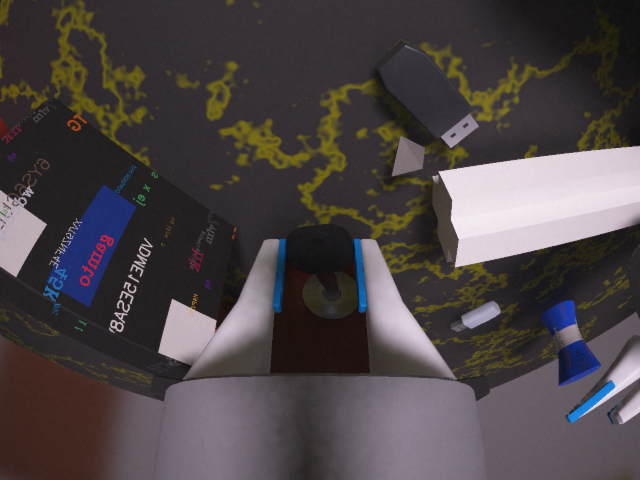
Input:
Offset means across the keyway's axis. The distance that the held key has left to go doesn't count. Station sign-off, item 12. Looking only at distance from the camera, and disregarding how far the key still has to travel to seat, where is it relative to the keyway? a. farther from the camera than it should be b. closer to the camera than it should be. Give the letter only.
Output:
b

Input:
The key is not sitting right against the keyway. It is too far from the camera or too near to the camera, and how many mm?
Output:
Too near to the camera, by 5.7 mm.

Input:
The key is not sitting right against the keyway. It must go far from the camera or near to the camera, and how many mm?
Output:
Far from the camera, by 5.7 mm.

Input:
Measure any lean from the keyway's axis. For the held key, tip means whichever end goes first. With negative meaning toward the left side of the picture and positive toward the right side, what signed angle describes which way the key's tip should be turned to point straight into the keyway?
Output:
-11.1°

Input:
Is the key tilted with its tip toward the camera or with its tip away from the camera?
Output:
It's tilted 1.6° with its tip away from the camera.
